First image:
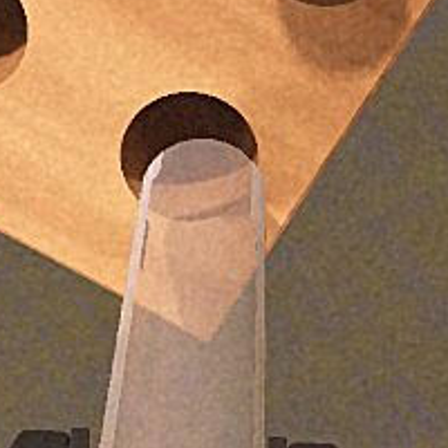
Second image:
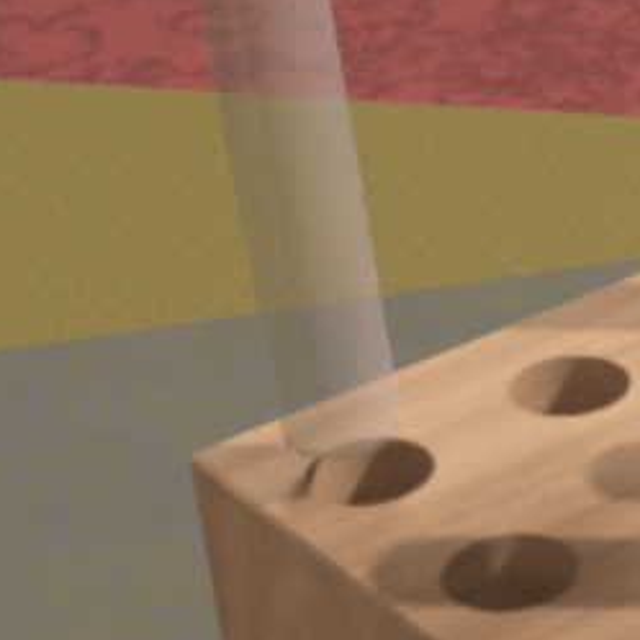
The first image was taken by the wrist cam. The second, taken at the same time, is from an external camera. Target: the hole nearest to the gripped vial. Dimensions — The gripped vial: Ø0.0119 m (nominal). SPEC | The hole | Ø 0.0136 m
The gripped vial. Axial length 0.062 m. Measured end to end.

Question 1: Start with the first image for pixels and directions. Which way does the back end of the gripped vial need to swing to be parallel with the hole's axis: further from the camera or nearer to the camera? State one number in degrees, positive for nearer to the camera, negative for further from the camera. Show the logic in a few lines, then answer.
Tip at [203, 192]
30 mm back along its center line: [190, 348]
If it were straight, that would be at [196, 332]
The difference has a component of 16.4 px further from the camera
At about 11.2 px/mm, that's 16.4 / 11.2 = 1.5 mm
Its back end leans asin(1.5 / 30) = 3° that way, so its tip points nearer to the camera
=> 3
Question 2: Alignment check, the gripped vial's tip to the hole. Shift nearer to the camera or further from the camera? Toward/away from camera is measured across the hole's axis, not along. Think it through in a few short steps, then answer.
The first image: tip at [203, 192], hole at [189, 157]
The second image: tip at [343, 434], hole at [369, 471]
Let g be the gap along the axis, d the offset away from the first image's camera, and s the offset to the right in the first image
s ≈ 1.6 mm
In the first image it looks 3.2 mm out along the axis: 0.36 g + 0.93 d - 0.01 s = 3.2
In the second image it looks 4.2 mm out along the axis: 0.86 g + 0.3 d - 0.42 s = 4.2
Solving: g = 5.2 mm, d = 1.5 mm
=> nearer
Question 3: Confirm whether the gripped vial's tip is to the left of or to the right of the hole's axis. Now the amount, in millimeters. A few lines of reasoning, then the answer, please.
Tip at [203, 192], hole at [189, 157]
Gap along the axis ≈ 5.1 mm
Pushed straight in, it lands at [204, 172]
Its miss has a component of 16.7 px to the right
Scale that way ≈ 10.22 px/mm
Offset = 16.7 / 10.22 = 1.6 mm
=> 1.6 mm right
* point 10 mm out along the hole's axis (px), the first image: [186, 195]
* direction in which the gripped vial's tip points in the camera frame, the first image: [0.05, -0.42, 0.91]
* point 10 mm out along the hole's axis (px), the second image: [358, 388]
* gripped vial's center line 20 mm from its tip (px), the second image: [310, 258]
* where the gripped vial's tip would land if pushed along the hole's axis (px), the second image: [349, 476]
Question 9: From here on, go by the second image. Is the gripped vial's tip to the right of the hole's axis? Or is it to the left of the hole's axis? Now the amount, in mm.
2.1 mm left
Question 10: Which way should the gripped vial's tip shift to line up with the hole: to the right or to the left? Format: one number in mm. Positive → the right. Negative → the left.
2.1
